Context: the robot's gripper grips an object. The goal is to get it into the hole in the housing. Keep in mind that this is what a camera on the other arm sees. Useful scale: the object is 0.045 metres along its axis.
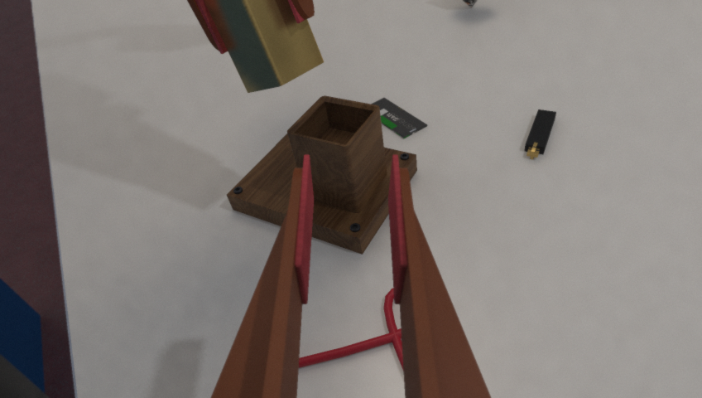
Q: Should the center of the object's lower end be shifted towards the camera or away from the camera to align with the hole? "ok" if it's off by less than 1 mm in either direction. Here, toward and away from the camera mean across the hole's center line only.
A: away
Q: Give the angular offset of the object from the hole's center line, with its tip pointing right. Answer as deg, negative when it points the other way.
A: 10
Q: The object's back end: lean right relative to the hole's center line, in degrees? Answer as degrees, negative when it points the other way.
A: -10
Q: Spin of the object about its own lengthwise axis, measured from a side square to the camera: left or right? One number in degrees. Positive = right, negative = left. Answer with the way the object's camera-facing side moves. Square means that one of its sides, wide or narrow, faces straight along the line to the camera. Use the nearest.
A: 36
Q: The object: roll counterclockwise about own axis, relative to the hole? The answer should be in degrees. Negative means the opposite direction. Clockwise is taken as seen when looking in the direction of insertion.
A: -9
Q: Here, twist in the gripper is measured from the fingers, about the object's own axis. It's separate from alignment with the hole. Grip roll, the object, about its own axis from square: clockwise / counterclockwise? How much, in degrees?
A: 31° clockwise
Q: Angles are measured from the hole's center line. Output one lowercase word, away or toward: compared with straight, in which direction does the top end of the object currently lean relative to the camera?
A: away
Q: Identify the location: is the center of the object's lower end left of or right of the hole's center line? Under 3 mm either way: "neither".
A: left
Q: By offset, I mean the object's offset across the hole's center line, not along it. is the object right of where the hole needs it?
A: no
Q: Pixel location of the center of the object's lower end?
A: [285, 77]
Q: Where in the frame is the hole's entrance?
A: [333, 119]
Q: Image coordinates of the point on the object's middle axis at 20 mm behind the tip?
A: [267, 37]
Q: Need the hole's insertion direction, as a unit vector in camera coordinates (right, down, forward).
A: [0.14, 0.72, 0.68]
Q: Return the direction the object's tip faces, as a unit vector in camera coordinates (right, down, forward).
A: [0.36, 0.84, 0.40]
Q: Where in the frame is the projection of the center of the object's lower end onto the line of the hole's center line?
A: [323, 65]
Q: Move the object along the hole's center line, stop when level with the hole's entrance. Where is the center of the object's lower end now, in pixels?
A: [299, 130]
